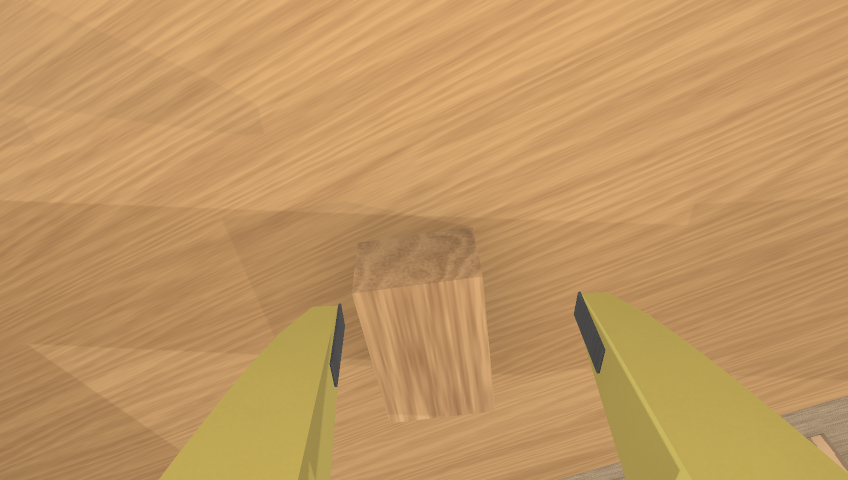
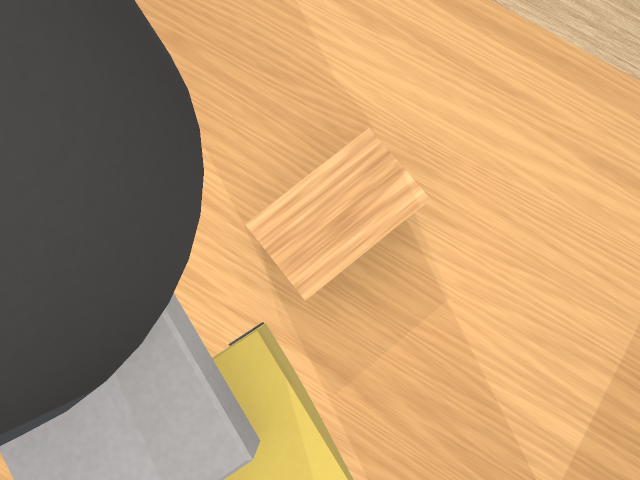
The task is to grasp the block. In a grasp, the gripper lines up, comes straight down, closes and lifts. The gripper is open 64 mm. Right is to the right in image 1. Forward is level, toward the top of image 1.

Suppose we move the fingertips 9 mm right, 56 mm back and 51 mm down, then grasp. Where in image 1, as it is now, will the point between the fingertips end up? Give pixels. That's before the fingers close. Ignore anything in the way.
[463, 321]

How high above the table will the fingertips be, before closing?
9 mm

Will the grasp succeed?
No.
